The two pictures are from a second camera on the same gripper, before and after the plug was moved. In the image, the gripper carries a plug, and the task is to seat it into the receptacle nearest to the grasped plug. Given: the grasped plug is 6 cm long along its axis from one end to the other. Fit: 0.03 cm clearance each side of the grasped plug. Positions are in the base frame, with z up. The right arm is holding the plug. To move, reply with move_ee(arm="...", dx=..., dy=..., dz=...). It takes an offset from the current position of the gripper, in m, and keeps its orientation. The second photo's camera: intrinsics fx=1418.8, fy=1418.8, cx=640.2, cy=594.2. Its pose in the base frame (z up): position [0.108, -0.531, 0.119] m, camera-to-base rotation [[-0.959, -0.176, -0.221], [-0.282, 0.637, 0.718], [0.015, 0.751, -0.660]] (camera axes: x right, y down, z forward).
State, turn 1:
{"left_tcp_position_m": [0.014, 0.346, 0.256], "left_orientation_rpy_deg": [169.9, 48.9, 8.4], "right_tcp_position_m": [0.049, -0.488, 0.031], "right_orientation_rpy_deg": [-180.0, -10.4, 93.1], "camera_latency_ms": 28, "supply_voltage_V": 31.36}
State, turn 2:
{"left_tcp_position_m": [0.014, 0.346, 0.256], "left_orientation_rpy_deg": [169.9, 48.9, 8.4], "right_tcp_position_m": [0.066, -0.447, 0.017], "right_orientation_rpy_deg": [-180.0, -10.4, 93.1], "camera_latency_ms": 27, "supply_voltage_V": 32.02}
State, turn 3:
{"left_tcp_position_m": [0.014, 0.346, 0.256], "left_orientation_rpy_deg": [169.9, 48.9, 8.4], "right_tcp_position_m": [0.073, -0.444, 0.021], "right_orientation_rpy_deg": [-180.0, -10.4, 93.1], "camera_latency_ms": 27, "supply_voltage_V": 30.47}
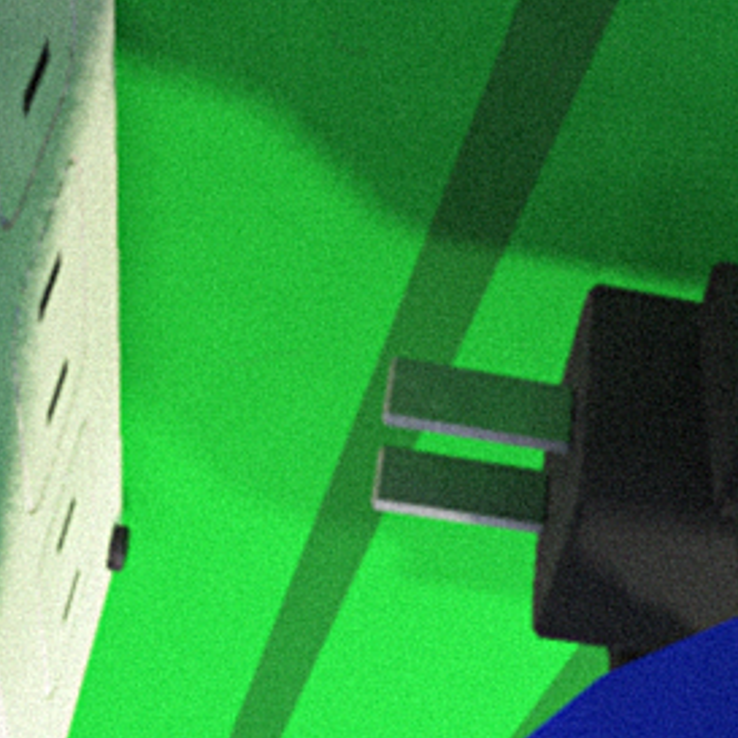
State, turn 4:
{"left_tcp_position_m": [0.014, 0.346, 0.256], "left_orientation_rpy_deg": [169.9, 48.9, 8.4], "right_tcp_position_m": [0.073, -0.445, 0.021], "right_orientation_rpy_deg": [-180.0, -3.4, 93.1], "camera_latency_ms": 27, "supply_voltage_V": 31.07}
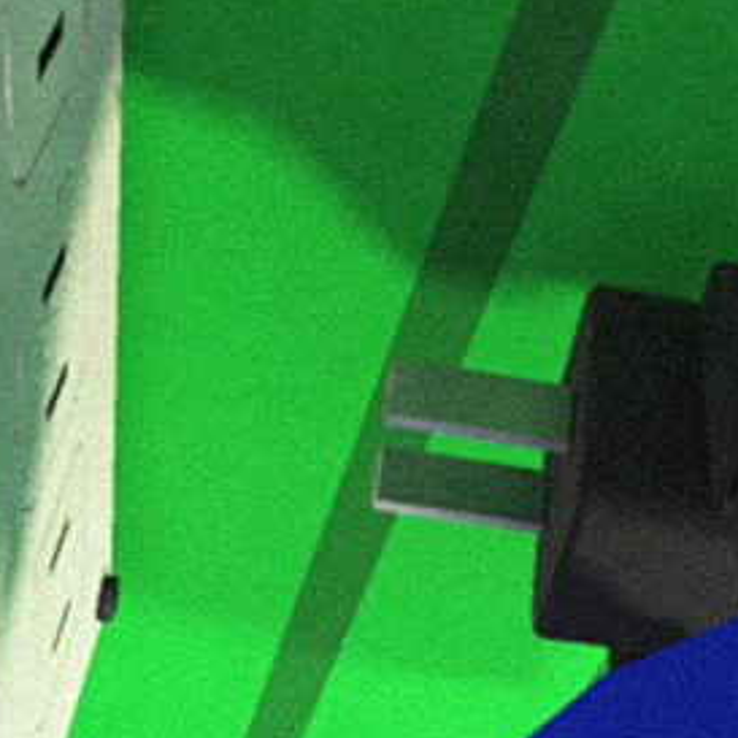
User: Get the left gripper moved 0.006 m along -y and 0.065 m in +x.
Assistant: move_ee(arm="left", dx=0.065, dy=-0.006, dz=0.000)
